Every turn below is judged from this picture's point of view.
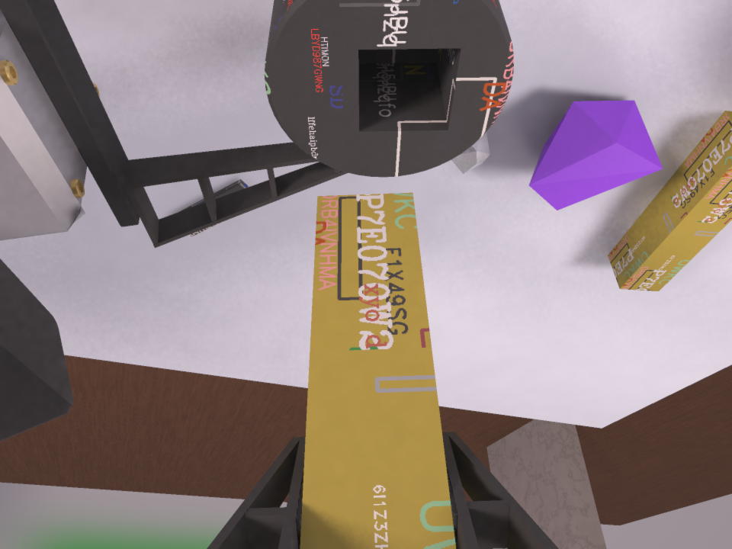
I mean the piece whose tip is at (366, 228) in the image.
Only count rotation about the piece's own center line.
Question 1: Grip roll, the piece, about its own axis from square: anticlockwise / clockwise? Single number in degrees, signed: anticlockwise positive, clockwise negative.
0
